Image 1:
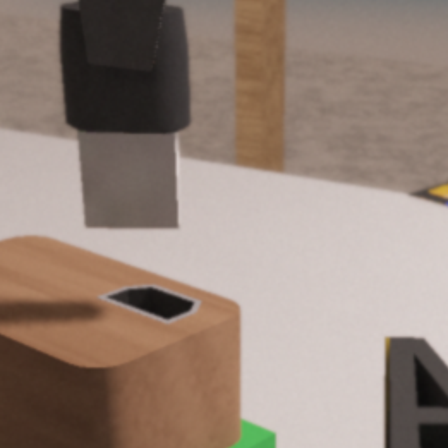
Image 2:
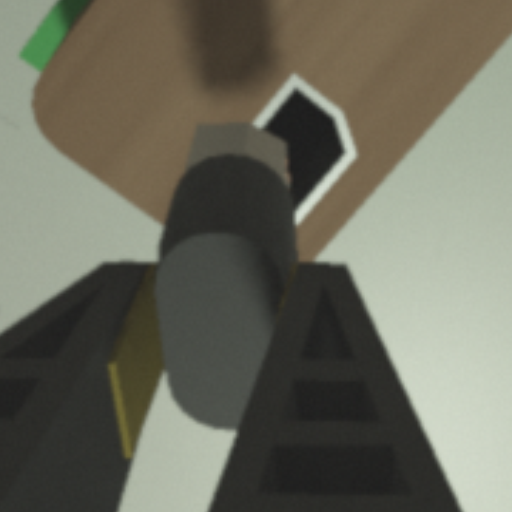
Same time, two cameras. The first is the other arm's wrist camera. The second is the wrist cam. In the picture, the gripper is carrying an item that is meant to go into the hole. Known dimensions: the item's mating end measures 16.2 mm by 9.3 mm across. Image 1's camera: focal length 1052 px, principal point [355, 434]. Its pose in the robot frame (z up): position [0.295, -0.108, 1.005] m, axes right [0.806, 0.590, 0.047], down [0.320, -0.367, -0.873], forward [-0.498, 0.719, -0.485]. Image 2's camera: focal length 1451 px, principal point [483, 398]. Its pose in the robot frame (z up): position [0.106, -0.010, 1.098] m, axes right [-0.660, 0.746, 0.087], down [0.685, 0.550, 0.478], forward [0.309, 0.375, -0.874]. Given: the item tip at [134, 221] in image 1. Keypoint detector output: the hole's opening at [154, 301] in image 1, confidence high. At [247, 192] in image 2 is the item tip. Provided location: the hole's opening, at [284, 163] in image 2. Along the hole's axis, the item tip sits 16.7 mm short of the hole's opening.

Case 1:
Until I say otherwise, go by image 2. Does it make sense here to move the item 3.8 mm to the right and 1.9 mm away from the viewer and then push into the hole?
Not yet. Turn the item 42.1° clockwise, as seen from its rear end. Then make that move, and push it straight in.

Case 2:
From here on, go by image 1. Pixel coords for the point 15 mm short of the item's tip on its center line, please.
[129, 136]

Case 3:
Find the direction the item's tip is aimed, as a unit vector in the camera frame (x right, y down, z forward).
[-0.05, 0.87, 0.48]

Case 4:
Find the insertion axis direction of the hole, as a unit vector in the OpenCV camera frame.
[-0.05, 0.87, 0.48]

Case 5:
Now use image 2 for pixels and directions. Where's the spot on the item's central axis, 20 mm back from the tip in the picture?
[235, 264]

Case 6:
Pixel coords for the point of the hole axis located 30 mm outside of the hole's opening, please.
[275, 261]

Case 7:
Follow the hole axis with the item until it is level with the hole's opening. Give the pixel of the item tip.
[255, 143]

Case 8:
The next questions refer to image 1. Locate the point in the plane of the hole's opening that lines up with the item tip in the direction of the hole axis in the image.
[139, 308]

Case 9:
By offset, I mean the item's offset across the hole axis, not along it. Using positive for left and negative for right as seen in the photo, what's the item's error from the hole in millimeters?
+2.9 mm

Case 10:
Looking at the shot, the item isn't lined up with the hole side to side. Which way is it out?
Left

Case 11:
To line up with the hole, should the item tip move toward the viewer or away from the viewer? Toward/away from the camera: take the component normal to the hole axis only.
away

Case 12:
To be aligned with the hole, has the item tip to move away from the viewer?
yes
